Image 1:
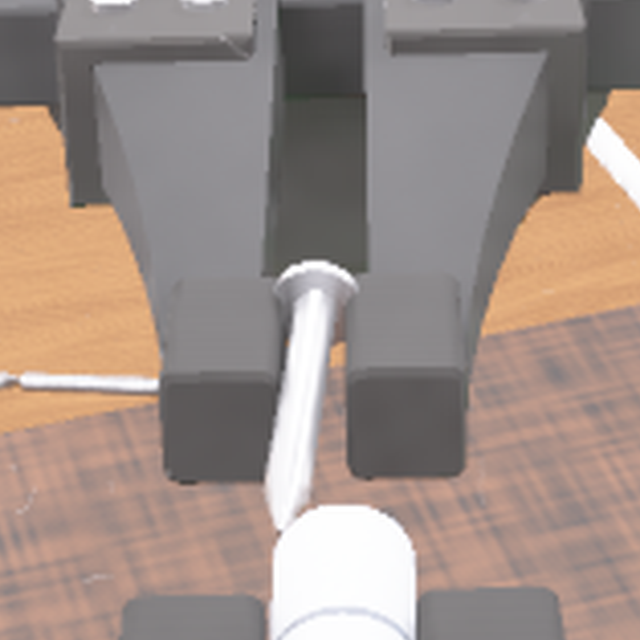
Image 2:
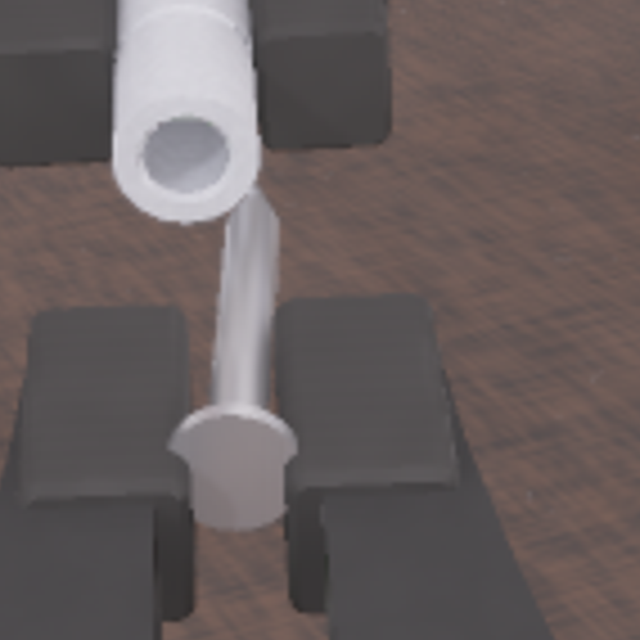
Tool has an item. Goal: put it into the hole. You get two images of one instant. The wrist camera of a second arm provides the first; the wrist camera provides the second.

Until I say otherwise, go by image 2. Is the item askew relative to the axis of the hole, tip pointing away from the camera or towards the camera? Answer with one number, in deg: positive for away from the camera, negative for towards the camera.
+3
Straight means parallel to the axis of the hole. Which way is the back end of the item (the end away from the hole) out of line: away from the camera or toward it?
Toward it
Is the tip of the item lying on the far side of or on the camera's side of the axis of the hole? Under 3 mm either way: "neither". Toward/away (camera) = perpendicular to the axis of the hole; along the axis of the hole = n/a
neither
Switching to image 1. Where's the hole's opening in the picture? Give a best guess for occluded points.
(344, 564)
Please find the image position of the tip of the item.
(280, 532)
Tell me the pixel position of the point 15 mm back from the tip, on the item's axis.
(301, 402)
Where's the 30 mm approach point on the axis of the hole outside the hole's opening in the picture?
(345, 331)
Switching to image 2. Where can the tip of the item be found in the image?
(256, 189)
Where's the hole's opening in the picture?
(186, 159)
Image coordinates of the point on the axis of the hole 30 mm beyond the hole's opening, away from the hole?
(192, 475)
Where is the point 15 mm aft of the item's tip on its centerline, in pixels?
(245, 327)
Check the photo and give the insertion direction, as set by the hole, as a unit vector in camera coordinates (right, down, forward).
[-0.01, -0.49, 0.87]
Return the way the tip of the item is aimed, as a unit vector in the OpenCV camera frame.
[0.06, -0.45, 0.89]
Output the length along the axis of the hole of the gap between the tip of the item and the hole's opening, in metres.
0.0037
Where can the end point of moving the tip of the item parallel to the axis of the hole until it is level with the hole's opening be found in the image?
(254, 156)
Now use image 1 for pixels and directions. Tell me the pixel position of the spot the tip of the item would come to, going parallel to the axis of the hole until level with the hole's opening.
(278, 565)
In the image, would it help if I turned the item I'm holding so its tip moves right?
Yes
